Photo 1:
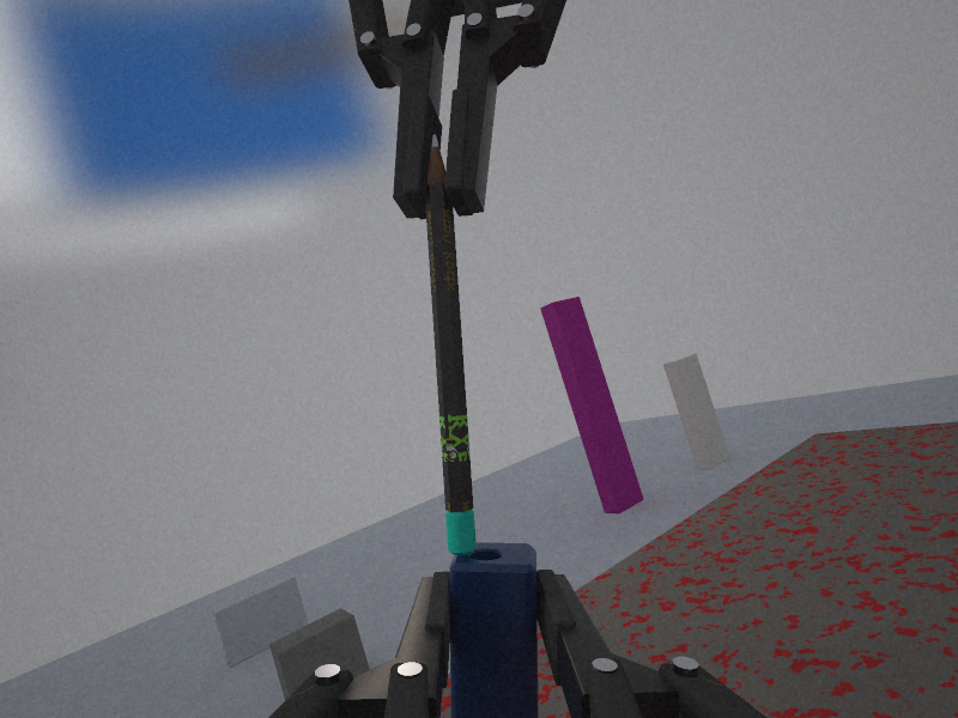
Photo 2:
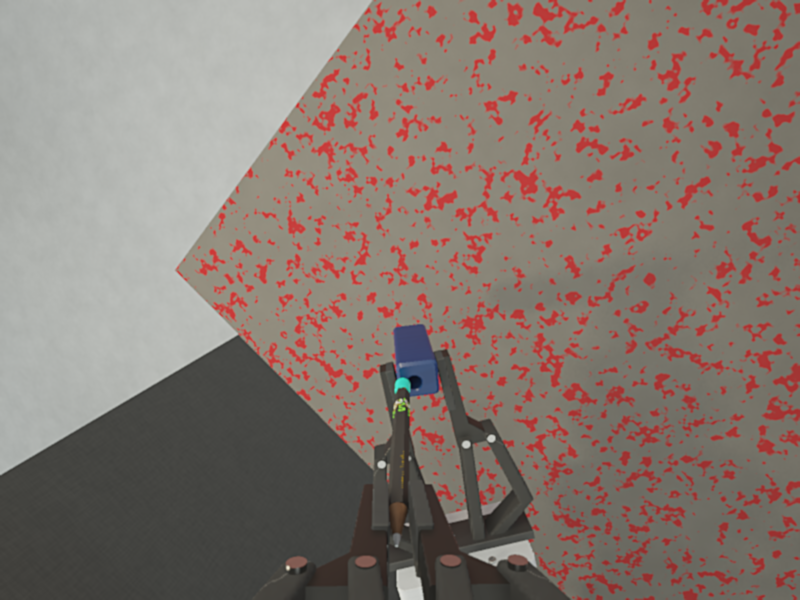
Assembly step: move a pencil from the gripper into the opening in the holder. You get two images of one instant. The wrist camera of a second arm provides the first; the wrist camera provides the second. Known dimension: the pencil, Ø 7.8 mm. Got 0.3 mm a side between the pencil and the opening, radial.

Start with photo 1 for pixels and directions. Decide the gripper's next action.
Tilt the pencil's rear end 3 degrees right, pivoting on its leading end. Shift the pencil 6 mm right and 1 mm to the near side. Then push it straight in.
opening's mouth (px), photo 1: [485, 554]
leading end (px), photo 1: [462, 552]
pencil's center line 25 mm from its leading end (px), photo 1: [456, 460]
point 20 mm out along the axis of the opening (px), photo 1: [484, 480]
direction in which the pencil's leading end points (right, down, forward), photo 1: [0.07, 1.00, -0.04]
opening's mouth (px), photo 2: [414, 382]
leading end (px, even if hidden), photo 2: [402, 384]
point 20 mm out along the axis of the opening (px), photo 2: [417, 399]
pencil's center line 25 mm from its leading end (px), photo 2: [401, 404]
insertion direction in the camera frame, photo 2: [-0.04, -0.24, 0.97]
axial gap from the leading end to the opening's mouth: 0 mm
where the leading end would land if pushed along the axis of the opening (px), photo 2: [402, 383]
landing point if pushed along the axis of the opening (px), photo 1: [462, 553]
